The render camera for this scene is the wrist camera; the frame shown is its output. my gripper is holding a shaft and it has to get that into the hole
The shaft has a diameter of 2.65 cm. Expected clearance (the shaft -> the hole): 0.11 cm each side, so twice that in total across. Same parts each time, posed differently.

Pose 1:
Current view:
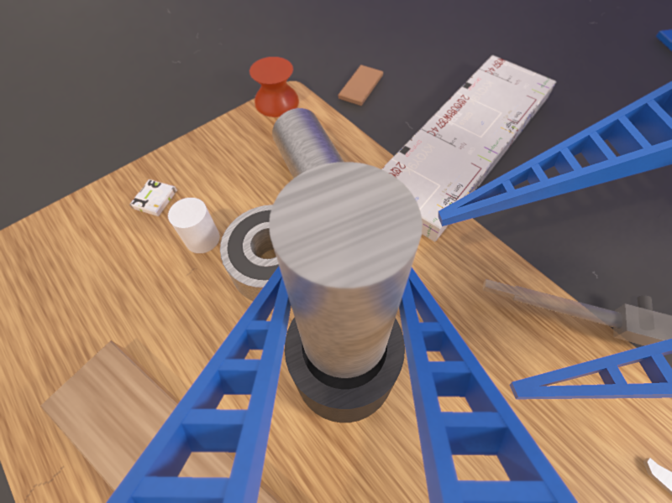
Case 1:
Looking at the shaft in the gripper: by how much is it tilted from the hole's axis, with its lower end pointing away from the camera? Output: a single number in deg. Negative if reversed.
0.0
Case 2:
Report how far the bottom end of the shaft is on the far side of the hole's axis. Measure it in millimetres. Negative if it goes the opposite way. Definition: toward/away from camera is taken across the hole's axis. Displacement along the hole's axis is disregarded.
0
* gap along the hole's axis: 11 mm

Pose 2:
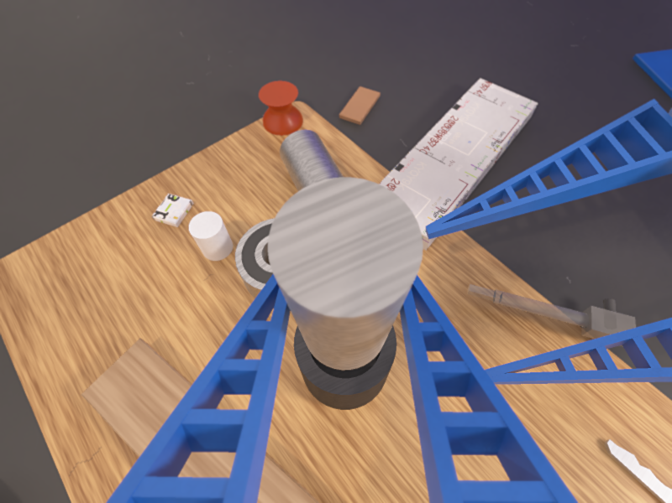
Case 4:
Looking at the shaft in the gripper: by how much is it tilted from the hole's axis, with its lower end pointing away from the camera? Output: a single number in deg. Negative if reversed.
+6.5
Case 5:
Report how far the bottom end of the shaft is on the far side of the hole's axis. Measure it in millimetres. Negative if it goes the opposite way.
-5
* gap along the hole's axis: 31 mm
